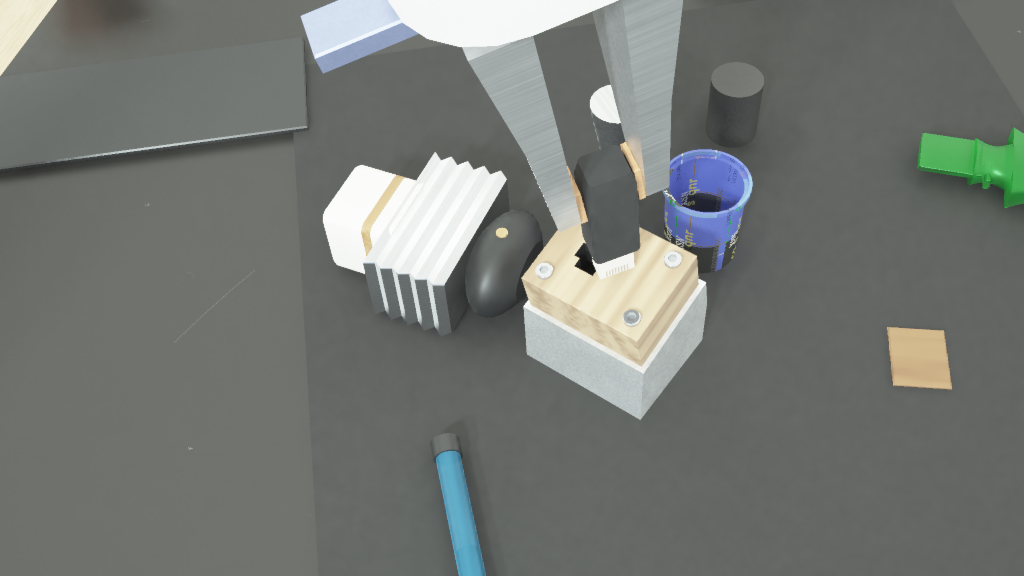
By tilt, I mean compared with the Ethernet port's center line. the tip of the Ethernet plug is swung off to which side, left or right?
left
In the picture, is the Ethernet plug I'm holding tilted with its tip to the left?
Yes
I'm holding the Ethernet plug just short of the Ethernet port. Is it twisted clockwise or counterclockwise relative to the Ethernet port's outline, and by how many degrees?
Clockwise, 35 degrees.
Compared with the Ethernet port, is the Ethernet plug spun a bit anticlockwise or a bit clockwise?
clockwise
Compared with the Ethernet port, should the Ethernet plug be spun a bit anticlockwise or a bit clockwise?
anticlockwise
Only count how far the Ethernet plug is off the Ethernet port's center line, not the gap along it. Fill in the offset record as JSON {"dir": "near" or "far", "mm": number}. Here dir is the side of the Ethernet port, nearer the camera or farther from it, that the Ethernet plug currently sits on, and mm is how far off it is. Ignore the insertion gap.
{"dir": "near", "mm": 5.1}
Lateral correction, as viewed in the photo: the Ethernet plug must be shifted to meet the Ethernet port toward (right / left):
Left
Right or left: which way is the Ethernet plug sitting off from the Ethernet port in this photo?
right
